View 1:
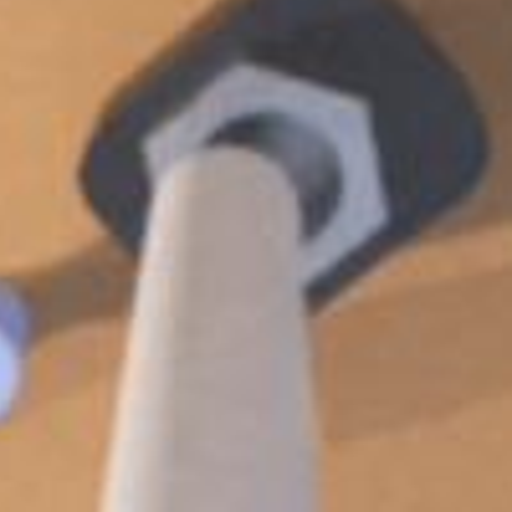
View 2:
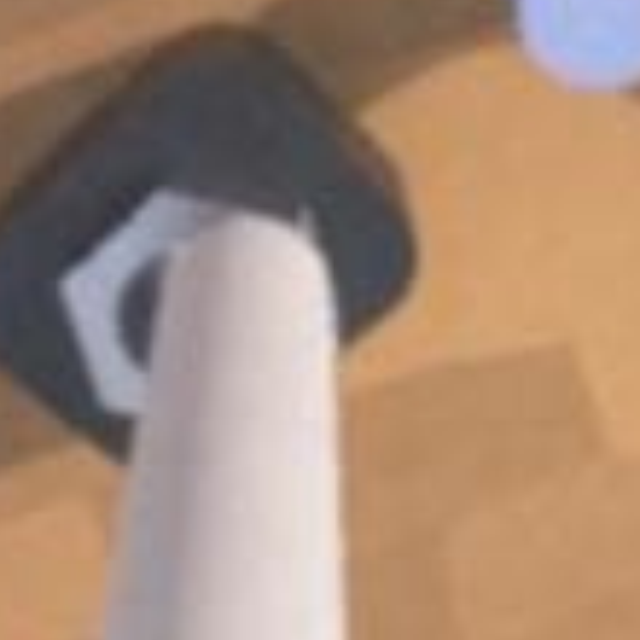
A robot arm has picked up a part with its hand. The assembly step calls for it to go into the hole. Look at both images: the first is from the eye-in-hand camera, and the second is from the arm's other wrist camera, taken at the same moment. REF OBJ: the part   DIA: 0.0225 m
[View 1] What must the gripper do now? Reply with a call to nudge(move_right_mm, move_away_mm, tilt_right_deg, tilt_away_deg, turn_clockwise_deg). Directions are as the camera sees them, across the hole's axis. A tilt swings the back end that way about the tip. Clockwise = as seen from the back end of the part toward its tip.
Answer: nudge(6.1, -5.0, -1, -2, 0)
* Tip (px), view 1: (225, 213)
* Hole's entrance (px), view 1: (267, 182)
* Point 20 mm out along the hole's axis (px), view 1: (266, 225)
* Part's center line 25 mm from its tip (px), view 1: (221, 278)
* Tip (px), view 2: (245, 294)
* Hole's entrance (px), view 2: (200, 320)
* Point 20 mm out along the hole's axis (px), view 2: (195, 385)
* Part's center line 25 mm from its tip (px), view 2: (240, 368)
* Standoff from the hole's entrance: 1.8 mm
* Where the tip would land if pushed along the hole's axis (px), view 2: (245, 289)
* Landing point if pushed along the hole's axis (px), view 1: (226, 209)
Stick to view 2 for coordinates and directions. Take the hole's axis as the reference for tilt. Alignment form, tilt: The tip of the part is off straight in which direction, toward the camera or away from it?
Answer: The tip is off straight by 2° away from the camera.
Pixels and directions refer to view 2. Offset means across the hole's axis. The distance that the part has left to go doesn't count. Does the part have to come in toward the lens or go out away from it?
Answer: out
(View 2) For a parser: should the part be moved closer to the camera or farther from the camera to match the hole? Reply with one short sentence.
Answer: It should be moved farther from the camera.
